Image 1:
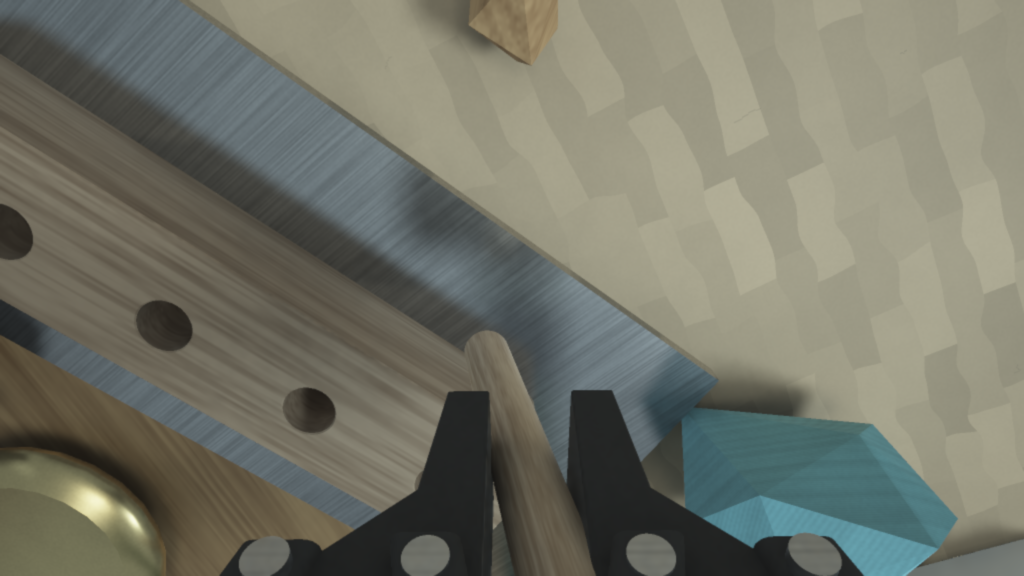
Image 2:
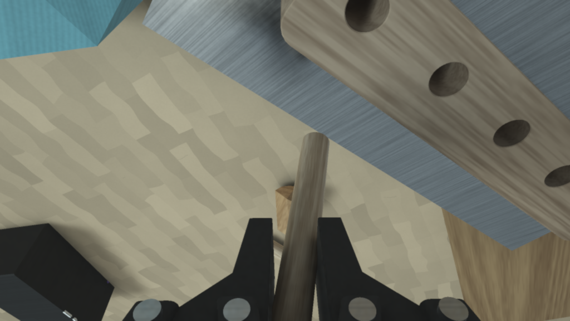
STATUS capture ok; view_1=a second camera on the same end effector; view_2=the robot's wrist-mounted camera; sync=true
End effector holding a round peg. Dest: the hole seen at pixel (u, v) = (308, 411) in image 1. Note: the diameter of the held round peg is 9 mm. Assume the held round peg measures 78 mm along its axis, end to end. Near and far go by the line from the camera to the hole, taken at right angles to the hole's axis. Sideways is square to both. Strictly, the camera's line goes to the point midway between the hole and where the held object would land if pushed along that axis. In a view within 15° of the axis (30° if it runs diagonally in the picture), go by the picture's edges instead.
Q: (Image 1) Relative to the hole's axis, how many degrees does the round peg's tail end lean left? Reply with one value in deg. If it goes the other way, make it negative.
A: -7
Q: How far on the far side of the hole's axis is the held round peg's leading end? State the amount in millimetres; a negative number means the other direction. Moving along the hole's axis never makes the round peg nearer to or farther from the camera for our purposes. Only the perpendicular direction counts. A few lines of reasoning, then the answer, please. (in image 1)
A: Image 1: leading end at [486, 351], hole at [308, 411]
Image 2: leading end at [315, 142], hole at [449, 80]
Let g be the gap along the axis, d the offset away from image 1's camera, and s the offset to the right in image 1
s ≈ 31.1 mm
In image 1 it looks -25.7 mm out along the axis: 0.59 g + 0.79 d - 0.14 s = -25.7
In image 2 it looks -7.8 mm out along the axis: 0.6 g - 0.33 d - 0.73 s = -7.8
Solving: g = 7.1 mm, d = -32.3 mm
=> -32.3
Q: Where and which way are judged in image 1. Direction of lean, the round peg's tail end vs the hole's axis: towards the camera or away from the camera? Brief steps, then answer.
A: Leading end at [486, 351]
50 mm back along its center line: [533, 497]
If it were straight, that would be at [470, 527]
The difference has a component of 43.9 px towards the camera
At about 6.53 px/mm, that's 43.9 / 6.53 = 6.7 mm
Its tail end leans asin(6.7 / 50) = 8° that way, so its leading end points away from the camera
=> towards
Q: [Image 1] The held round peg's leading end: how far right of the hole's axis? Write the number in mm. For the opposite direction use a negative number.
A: 31.1
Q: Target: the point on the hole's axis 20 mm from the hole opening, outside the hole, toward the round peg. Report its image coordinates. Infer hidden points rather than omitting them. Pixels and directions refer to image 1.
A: [276, 466]
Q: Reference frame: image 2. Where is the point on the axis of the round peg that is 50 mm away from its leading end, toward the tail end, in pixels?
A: [295, 287]
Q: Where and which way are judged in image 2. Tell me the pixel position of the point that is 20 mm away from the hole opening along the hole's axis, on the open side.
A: [476, 117]
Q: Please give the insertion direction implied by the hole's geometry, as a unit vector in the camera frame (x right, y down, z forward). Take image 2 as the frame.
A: [0.00, -0.67, 0.75]
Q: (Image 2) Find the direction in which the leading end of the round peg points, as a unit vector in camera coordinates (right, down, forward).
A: [0.16, -0.72, 0.68]
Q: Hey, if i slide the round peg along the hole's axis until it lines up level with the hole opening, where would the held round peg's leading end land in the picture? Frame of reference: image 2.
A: [314, 129]
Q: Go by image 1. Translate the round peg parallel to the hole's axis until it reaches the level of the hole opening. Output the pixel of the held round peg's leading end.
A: [487, 336]
